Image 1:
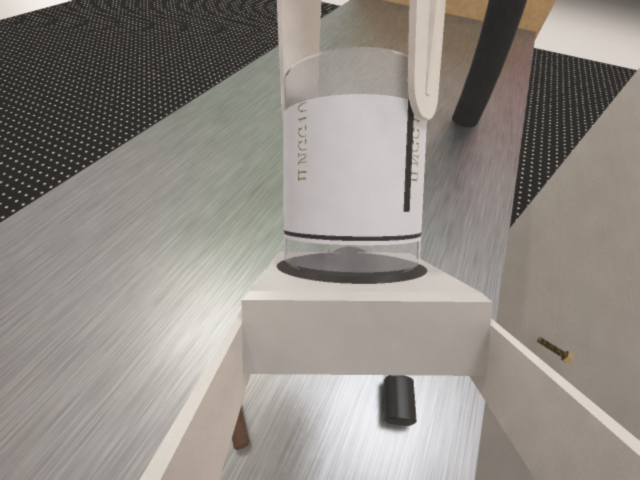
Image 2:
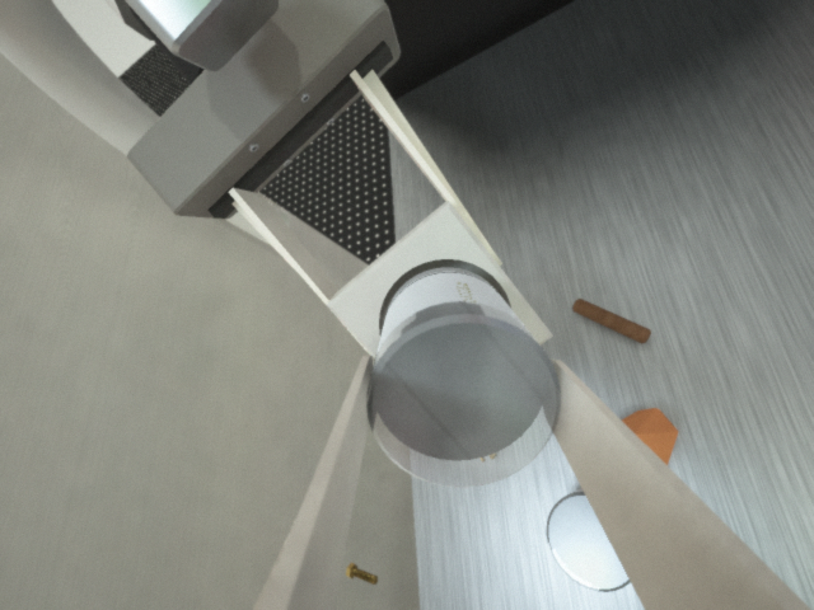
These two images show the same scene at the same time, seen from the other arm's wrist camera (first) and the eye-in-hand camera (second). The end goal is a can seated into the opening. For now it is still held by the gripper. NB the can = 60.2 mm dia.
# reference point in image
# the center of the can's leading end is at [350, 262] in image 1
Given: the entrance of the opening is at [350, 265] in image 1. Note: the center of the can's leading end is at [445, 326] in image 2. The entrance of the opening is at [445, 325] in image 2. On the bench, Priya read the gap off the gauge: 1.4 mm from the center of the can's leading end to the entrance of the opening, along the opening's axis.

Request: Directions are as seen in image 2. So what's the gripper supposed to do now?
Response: It's lined up and straight, so slide it straight in.
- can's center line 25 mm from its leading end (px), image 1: [351, 206]
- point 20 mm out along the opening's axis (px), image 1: [351, 221]
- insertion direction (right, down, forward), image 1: [-0.01, 0.99, 0.12]
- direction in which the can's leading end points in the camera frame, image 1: [-0.01, 0.99, 0.12]
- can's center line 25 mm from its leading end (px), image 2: [449, 344]
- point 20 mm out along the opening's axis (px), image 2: [448, 339]
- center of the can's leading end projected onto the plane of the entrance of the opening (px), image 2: [445, 325]
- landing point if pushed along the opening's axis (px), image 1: [350, 265]
